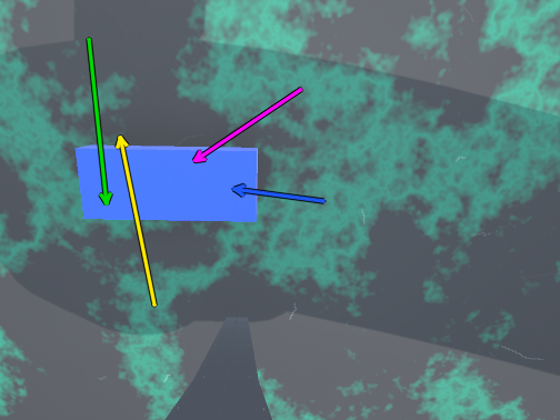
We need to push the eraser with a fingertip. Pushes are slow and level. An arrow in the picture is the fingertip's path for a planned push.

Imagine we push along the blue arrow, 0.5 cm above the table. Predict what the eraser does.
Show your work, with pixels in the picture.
The push goes from (323, 201) to (234, 189).
In the picture, it goes mostly left.
The center of mass is at (172, 182).
The push's line passes through the center of mass.
Pushing left, through the center of mass, slides it with almost no turn.
Answer: It slides along with almost no turn.
